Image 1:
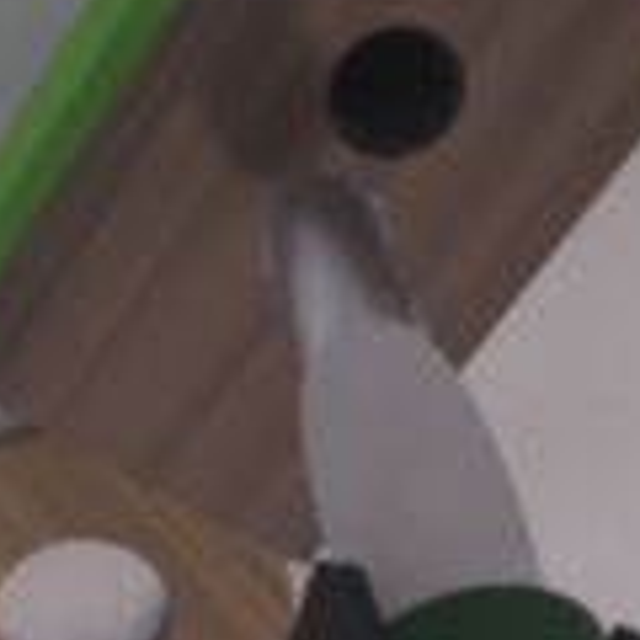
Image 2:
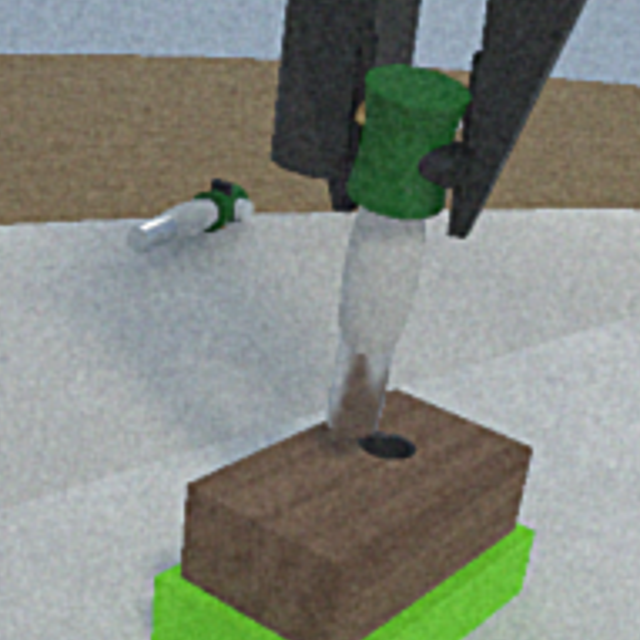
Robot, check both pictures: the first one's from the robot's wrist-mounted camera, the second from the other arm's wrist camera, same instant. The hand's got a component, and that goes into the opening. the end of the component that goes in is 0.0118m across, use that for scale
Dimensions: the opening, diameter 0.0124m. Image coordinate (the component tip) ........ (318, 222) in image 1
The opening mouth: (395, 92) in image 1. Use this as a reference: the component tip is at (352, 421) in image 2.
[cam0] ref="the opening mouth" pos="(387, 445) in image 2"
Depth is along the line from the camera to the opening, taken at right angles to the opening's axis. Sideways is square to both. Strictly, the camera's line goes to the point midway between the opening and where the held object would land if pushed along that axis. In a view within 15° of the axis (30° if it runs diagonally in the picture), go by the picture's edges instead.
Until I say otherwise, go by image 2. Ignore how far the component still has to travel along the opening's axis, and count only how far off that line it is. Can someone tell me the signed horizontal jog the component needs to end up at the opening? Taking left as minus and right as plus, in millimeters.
+8 mm
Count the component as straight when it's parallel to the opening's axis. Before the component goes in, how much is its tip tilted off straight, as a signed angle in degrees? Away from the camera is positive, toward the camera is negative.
+13°
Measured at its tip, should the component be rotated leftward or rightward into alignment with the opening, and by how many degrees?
Rightward, 2°
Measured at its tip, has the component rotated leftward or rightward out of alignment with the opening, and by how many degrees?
Leftward, 2°
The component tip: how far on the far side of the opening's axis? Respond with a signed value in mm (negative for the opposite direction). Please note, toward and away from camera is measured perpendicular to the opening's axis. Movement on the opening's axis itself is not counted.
-9
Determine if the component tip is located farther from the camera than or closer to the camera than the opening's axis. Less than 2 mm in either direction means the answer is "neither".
closer
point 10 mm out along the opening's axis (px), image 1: (418, 127)
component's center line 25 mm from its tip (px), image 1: (377, 395)
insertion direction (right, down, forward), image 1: [-0.02, -0.45, 0.89]
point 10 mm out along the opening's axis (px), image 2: (393, 406)
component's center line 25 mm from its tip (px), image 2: (370, 328)
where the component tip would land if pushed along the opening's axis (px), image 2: (346, 458)
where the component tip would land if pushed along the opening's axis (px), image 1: (301, 187)
